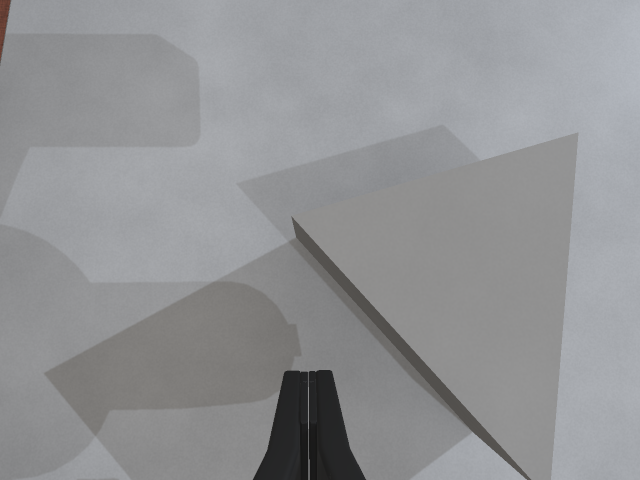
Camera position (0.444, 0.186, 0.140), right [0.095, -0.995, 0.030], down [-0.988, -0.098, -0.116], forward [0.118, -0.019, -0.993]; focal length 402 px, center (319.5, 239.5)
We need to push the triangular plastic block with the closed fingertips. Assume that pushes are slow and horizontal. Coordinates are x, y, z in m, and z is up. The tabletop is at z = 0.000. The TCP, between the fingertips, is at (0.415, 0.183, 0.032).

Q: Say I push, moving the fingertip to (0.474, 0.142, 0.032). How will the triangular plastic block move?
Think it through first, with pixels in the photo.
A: The push goes from (308, 401) to (478, 193).
In the photo, it goes mostly up.
The center of mass is at (443, 277). Projected to the push's height, it's at (456, 276).
The push's line passes left of the center of mass.
Pushing up, left of the center of mass, turns it clockwise.
Answer: It slides, and turns clockwise by about 45° (seen from above).
